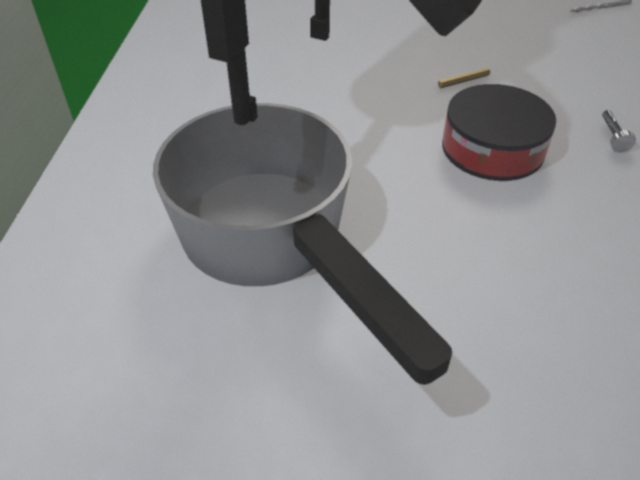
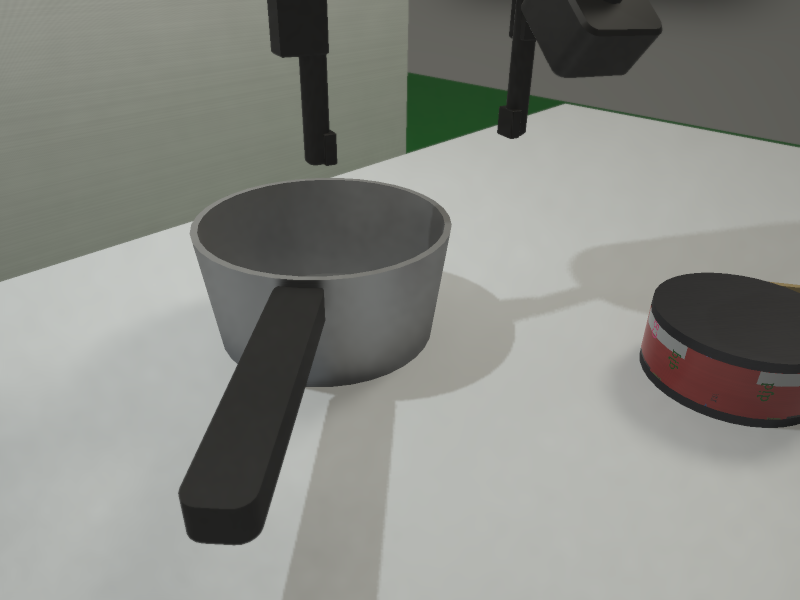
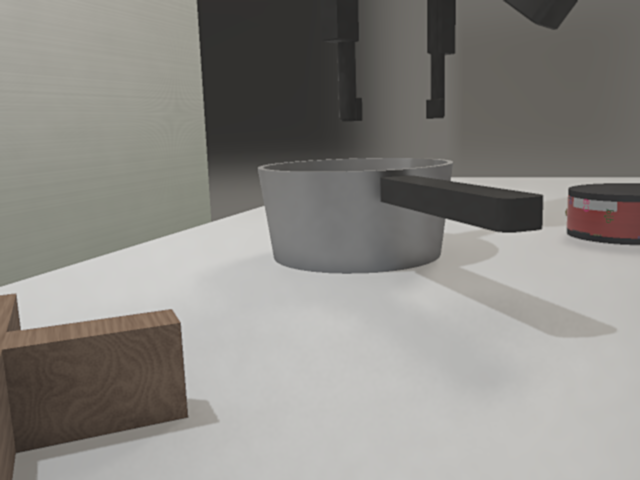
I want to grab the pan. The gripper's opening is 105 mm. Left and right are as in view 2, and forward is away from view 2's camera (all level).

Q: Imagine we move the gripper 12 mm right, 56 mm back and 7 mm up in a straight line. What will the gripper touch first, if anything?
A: Nothing
